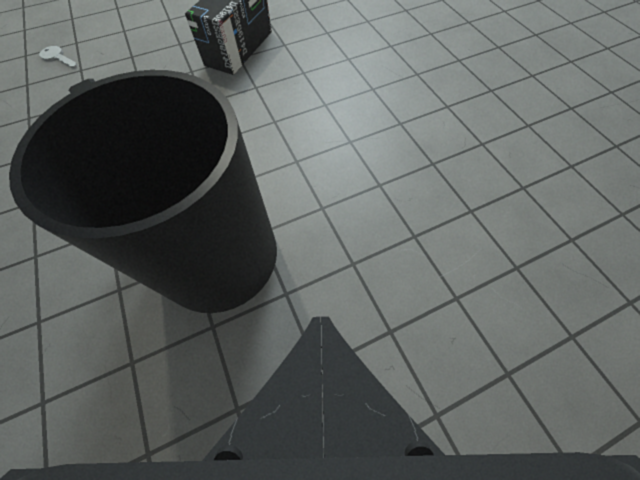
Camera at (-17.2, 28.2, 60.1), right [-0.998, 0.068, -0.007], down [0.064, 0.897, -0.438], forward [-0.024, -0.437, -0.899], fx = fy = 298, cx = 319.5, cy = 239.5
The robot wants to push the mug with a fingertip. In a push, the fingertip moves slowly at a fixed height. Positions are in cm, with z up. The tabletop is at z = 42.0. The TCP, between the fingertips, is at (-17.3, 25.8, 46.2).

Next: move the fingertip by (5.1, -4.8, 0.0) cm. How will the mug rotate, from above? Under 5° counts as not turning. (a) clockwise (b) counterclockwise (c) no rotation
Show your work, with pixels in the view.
The push goes from (321, 326) to (216, 239).
In the view, it goes mostly left.
The center of mass is at (186, 213).
The push's line passes through the center of mass.
Pushing left, through the center of mass, slides it with almost no turn.
Answer: c
